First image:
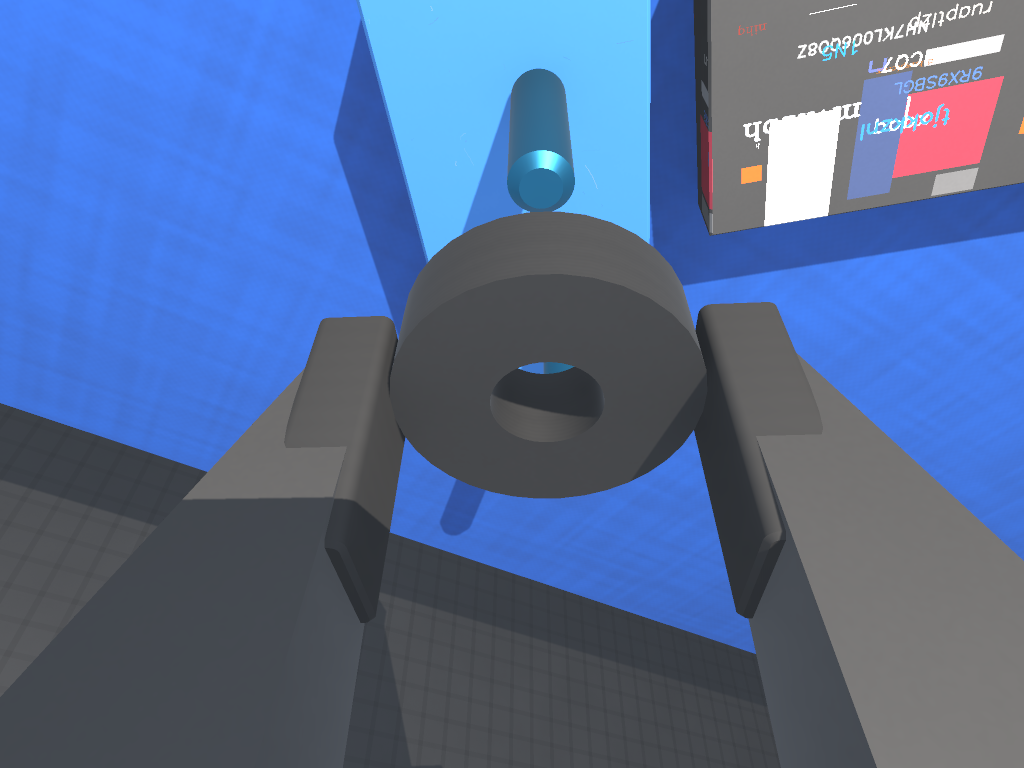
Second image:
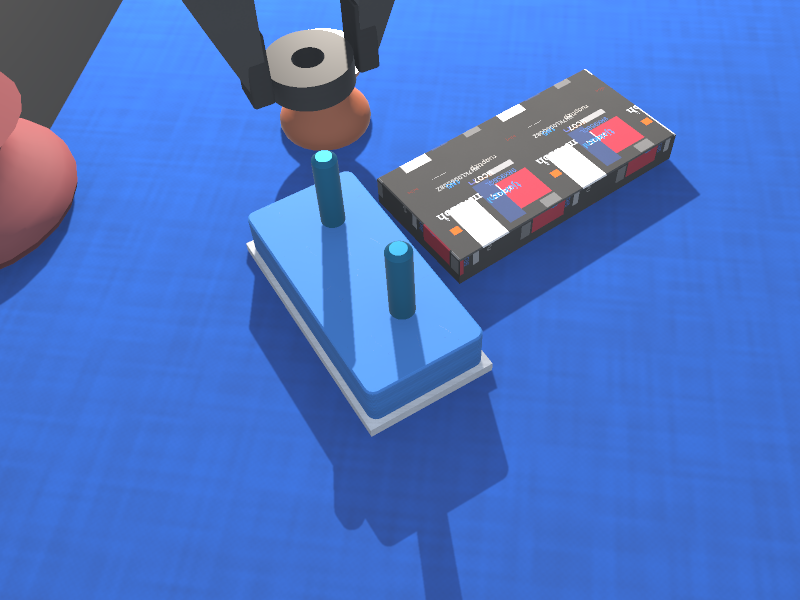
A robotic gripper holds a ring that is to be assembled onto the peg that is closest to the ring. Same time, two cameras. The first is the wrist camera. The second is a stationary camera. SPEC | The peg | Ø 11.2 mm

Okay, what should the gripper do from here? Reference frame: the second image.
It's lined up and straight, so push it straight on.
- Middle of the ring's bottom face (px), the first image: (545, 336)
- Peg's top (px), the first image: (541, 188)
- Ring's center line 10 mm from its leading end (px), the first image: (546, 394)
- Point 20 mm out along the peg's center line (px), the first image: (543, 257)
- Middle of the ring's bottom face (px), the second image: (311, 82)
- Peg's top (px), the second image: (323, 156)
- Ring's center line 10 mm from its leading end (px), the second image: (308, 61)
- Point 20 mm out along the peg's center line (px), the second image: (317, 119)
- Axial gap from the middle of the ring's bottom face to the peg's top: 38 mm
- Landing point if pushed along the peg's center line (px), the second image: (322, 155)
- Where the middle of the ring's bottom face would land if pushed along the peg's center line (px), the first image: (540, 185)
